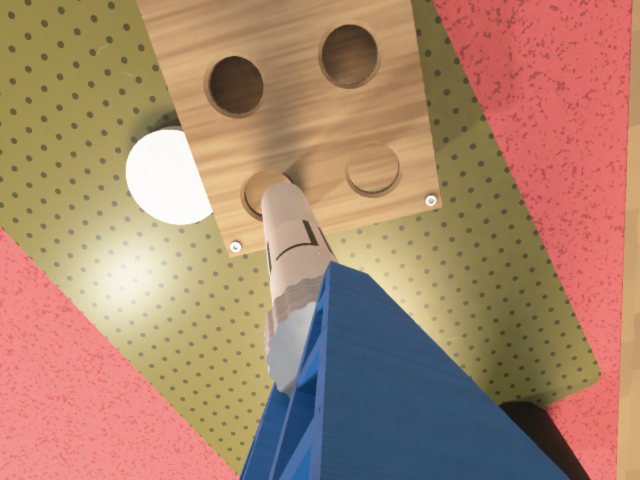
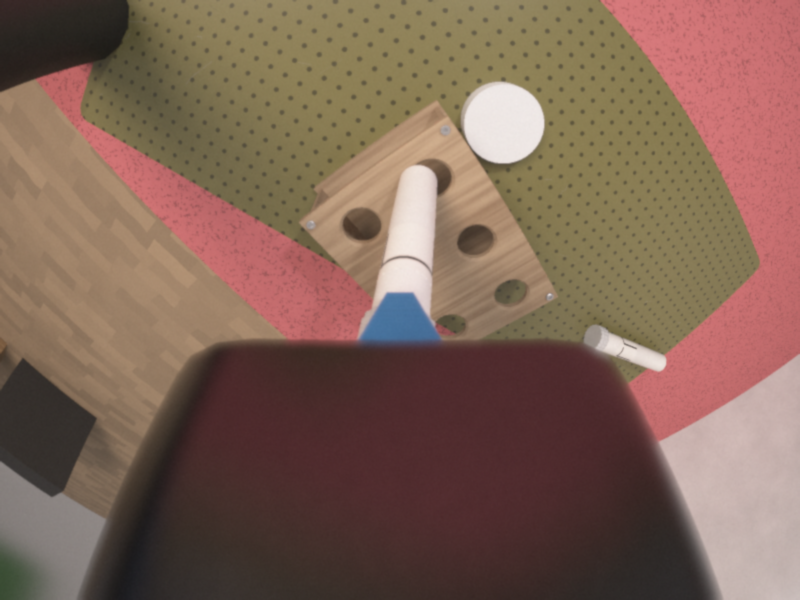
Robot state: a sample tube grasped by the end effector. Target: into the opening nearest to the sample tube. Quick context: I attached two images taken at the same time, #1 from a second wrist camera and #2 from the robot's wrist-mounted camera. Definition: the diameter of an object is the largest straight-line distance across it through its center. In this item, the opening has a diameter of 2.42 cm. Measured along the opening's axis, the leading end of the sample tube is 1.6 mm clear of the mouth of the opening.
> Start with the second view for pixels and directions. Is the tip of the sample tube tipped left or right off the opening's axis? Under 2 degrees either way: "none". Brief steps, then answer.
Tip at (418, 181)
50 mm back along its center line: (412, 228)
If it were straight, that would be at (425, 219)
The difference has a component of 14.9 px left
At about 2.17 px/mm, that's 14.9 / 2.17 = 6.9 mm
Its back end leans asin(6.9 / 50) = 8° that way, so its tip points right
=> right

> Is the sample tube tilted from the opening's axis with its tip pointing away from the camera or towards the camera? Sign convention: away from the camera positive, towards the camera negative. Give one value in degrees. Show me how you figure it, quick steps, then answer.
Tip at (418, 181)
50 mm back along its center line: (412, 228)
If it were straight, that would be at (425, 219)
The difference has a component of 7.2 px away from the camera
At about 1.93 px/mm, that's 7.2 / 1.93 = 3.7 mm
Its back end leans asin(3.7 / 50) = 4° that way, so its tip points towards the camera
=> -4

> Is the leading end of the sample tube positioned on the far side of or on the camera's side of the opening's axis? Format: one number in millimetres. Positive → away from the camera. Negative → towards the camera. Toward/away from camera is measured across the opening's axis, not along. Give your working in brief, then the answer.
The second view: tip at (418, 181), opening at (431, 180)
The first view: tip at (283, 203), opening at (268, 195)
Let g be the gap along the axis, d the offset away from the second view's camera, and s the offset to the right in the second view
s ≈ -7.4 mm
In the second view it looks -1.6 mm out along the axis: 0.36 g + 0.93 d + 0.04 s = -1.6
In the first view it looks 1.0 mm out along the axis: 0.31 g - 0.93 d + 0.19 s = 1.0
Solving: g = 1.6 mm, d = -2.0 mm
=> -2.0
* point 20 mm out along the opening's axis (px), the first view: (264, 209)
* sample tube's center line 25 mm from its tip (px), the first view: (288, 218)
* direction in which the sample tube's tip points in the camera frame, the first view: [-0.16, -0.32, 0.93]
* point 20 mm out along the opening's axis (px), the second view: (435, 194)
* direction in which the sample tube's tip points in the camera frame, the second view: [0.10, -0.69, 0.72]
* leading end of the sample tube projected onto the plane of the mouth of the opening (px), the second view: (418, 180)
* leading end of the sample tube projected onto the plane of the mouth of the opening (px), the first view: (283, 202)
